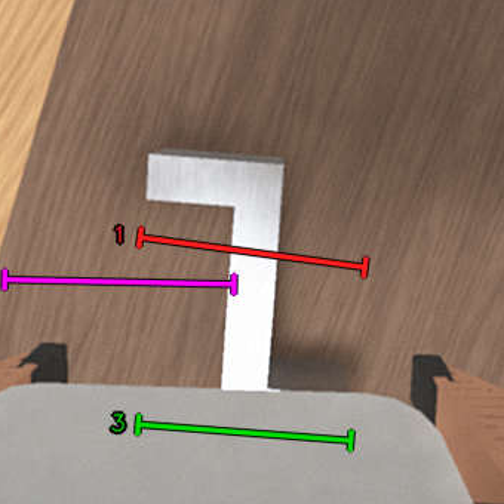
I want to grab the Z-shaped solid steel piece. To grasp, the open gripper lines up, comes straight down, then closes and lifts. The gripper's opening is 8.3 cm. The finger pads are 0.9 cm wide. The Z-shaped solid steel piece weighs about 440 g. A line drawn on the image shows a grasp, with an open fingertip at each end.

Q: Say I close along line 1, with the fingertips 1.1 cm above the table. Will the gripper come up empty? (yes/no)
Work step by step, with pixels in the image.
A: Open fingertips: [140, 237] and [364, 267]
Way in: clear.
The fingers overlap it by 1.4 cm from their tips.
Width at the pads: 1.5 cm
Once gripped, the pads press on it head-on.
Weight: about 440 g
Center of mass: [253, 287], 1.2 cm horizontally from the middle of where it's gripped
The pads can hold that.
Answer: no
